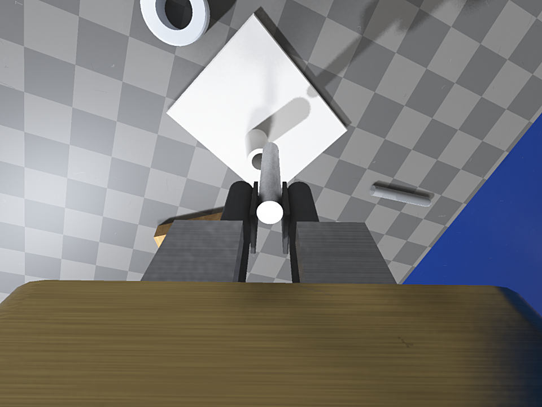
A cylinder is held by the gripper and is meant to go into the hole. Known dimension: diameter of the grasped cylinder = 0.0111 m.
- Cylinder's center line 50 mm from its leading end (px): (270, 179)
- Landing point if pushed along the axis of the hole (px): (269, 147)
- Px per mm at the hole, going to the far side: 1.3
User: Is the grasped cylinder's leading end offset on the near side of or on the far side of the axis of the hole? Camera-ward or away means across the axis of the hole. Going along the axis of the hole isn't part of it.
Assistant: Near side
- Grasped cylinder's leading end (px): (270, 150)
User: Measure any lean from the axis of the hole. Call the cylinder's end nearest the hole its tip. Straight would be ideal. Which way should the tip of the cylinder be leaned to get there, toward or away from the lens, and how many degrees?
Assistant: Toward the lens, 5°
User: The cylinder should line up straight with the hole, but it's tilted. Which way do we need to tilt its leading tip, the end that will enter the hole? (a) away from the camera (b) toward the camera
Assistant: b
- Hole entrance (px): (260, 161)
